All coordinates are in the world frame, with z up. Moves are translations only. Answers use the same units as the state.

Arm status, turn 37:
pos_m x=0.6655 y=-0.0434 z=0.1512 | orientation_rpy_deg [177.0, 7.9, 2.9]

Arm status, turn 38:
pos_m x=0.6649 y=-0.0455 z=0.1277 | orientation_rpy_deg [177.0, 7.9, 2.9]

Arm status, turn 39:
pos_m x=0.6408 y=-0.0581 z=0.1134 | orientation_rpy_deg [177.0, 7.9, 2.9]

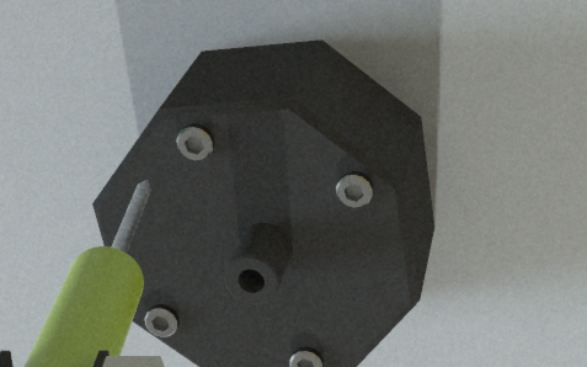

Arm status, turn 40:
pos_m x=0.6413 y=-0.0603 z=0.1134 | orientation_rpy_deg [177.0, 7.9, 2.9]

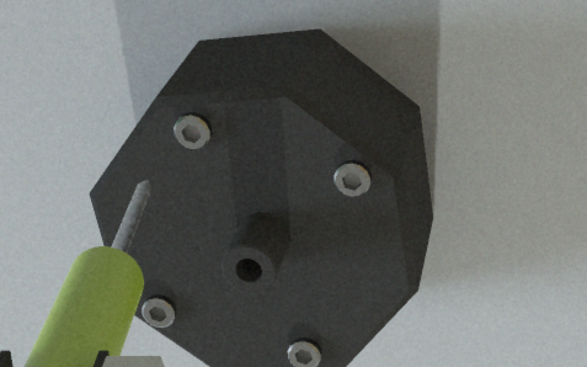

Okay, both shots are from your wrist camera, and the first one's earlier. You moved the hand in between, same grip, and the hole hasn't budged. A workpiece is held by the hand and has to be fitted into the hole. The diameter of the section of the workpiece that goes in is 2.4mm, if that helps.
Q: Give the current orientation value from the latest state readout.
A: [177.0, 7.9, 2.9]

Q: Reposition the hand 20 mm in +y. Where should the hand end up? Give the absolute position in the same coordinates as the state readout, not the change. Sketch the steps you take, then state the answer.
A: Now at x=0.6413 y=-0.0603 z=0.1134
Move by x=0.0000 y=0.0200 z=0.0000
x: 0.6413 + 0.0000 = 0.6413
y: -0.0603 + 0.0200 = -0.0403
z: 0.1134 + 0.0000 = 0.1134
So: x=0.6413 y=-0.0403 z=0.1134

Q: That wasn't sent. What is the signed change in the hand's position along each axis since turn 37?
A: x=-0.0242 y=-0.0169 z=-0.0378
